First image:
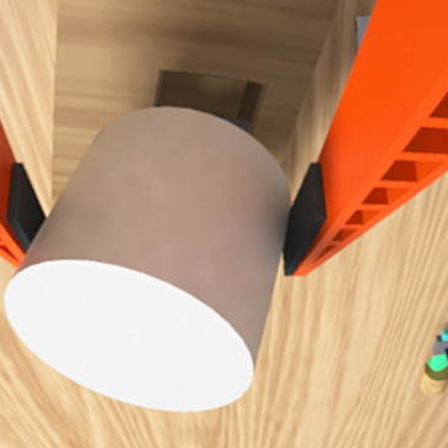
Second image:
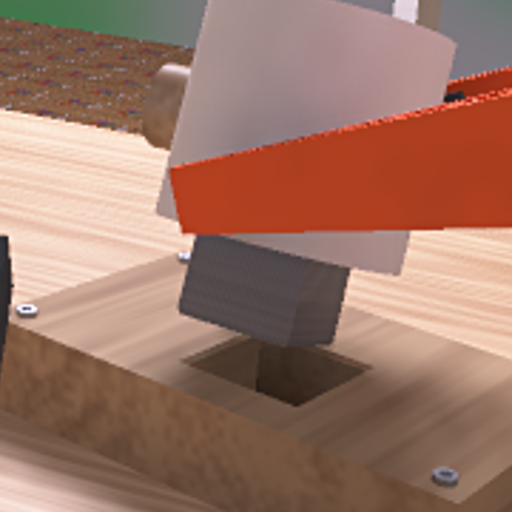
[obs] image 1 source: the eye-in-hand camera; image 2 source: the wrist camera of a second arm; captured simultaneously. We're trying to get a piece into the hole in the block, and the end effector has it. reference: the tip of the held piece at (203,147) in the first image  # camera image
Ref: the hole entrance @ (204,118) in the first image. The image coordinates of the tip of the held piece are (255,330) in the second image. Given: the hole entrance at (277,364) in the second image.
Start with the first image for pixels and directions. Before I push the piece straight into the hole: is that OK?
Not yet. Tilt the piece's back end 16 degrees right and 3 degrees away from the camera, pivoting on its tip. Twist it 8 degrees clockwise, as seen from its back end. Move the piece 0.9 mm right and 5.7 mm towards the camera. Then guide it straight in.
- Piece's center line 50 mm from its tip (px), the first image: (146,288)
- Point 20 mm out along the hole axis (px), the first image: (208,168)
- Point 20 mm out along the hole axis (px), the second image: (287,269)
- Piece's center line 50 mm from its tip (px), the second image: (315,89)
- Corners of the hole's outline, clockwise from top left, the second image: (185,361), (261,328), (368,366), (295,404)
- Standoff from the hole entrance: 5.6 mm
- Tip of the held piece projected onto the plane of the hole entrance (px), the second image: (252,356)
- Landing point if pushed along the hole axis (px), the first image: (202,134)
